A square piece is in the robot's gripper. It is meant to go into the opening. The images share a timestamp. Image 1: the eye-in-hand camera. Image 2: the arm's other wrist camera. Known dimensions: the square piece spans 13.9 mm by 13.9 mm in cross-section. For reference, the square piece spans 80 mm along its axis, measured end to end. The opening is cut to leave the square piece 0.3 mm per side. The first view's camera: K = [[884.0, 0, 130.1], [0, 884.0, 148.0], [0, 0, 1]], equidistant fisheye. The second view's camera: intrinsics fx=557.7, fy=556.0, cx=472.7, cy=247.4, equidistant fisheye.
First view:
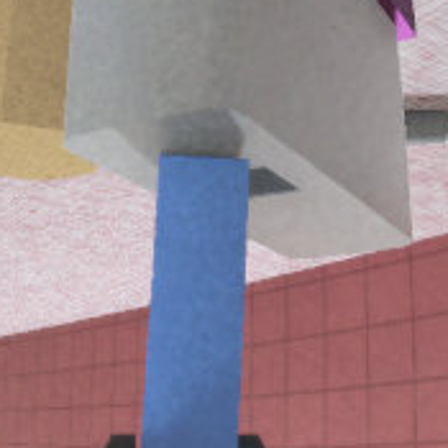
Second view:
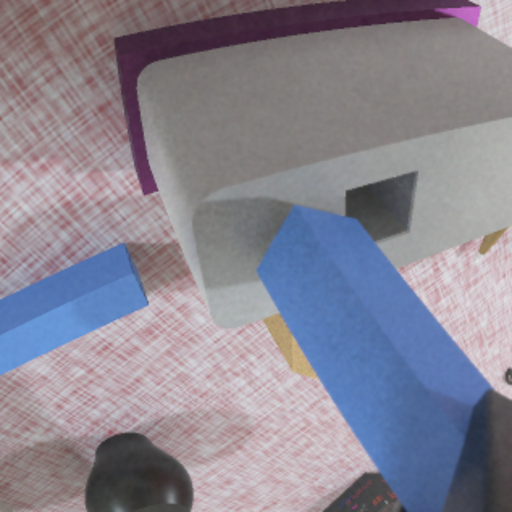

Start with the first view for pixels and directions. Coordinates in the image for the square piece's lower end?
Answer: (202, 169)
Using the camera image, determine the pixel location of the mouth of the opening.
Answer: (244, 185)
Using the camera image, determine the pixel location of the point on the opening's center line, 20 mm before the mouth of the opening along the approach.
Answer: (244, 297)
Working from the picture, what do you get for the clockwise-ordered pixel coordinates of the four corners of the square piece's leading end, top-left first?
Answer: (159, 153), (249, 158), (241, 184), (159, 179)
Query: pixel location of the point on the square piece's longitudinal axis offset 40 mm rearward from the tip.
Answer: (189, 421)
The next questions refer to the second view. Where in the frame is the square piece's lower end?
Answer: (306, 243)
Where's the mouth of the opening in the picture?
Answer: (379, 213)
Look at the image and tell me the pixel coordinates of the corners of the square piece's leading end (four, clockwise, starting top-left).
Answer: (293, 203), (355, 217), (317, 277), (255, 269)
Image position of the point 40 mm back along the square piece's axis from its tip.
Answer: (439, 430)
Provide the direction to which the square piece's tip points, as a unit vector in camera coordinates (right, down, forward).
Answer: [-0.59, -0.63, 0.50]
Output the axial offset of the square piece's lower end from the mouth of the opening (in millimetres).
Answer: 2 mm
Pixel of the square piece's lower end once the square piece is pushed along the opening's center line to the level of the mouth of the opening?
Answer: (301, 236)
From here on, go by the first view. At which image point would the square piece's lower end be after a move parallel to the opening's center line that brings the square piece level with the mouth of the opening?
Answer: (202, 159)
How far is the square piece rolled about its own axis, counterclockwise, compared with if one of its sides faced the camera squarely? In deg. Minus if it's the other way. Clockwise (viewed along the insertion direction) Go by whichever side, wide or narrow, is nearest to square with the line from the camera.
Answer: -2
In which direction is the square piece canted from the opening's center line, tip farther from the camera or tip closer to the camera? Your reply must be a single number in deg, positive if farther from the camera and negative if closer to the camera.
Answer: -1
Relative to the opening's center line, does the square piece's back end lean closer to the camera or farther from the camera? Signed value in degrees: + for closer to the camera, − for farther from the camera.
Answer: -1
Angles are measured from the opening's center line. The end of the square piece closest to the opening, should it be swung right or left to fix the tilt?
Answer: It should be swung left.
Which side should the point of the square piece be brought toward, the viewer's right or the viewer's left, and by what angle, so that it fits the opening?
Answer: The viewer's left, 2°
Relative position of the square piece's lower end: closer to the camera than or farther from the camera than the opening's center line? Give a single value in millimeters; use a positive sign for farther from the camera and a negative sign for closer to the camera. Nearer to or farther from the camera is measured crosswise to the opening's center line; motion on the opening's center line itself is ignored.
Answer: -14
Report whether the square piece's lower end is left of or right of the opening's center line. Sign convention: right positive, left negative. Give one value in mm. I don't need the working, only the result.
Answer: -7
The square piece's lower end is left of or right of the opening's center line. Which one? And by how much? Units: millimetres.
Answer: left, 7 mm
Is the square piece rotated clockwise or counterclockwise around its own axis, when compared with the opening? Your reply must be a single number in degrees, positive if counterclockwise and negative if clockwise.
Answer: -32
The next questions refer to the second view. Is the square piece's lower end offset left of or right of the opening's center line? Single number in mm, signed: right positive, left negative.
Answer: -14
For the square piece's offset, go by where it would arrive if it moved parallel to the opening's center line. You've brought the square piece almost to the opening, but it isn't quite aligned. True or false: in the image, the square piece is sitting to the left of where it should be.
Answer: True
